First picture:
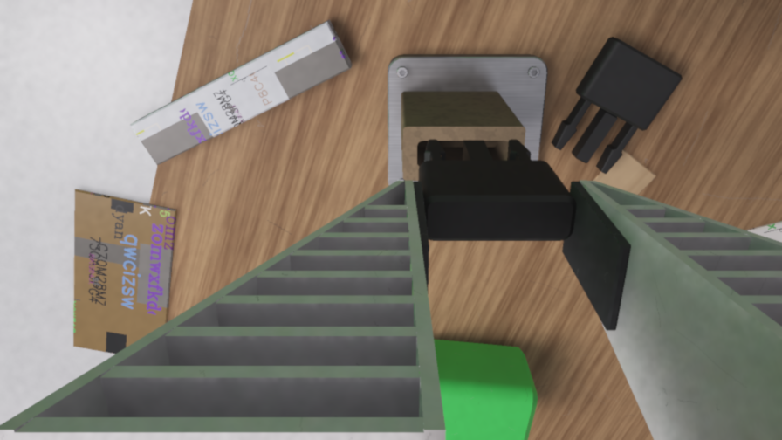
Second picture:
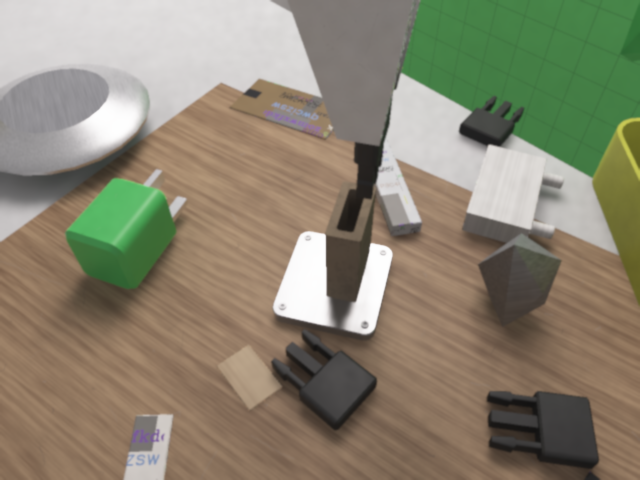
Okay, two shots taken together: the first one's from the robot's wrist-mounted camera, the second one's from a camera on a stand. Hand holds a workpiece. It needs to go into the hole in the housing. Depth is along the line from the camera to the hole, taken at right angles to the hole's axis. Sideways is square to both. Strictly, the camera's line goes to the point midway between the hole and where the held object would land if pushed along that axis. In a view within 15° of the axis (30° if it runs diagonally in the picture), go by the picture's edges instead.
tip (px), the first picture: (472, 152)
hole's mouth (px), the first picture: (463, 154)
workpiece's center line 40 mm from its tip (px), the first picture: (495, 211)
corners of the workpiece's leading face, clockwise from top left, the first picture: (427, 139), (518, 139), (516, 164), (427, 164)
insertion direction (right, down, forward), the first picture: [0.00, -0.41, 0.91]
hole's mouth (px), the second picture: (351, 209)
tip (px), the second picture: (369, 179)
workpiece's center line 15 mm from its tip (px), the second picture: (371, 154)
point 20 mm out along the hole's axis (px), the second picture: (352, 179)
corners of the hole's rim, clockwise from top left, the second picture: (349, 188), (366, 191), (353, 233), (335, 229)
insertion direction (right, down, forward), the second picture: [0.01, 0.64, 0.76]
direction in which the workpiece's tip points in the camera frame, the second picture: [0.01, 0.64, 0.76]
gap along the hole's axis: 21.6 mm
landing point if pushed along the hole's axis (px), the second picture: (366, 212)
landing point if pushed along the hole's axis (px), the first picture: (464, 130)
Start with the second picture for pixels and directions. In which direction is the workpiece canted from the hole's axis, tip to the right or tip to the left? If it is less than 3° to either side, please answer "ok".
ok
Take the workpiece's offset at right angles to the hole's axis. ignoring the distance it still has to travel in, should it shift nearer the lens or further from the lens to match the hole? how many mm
further from the lens, 1.2 mm
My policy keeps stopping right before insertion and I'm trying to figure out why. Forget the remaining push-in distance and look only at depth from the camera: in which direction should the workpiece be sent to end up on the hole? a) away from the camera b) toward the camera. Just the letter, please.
a
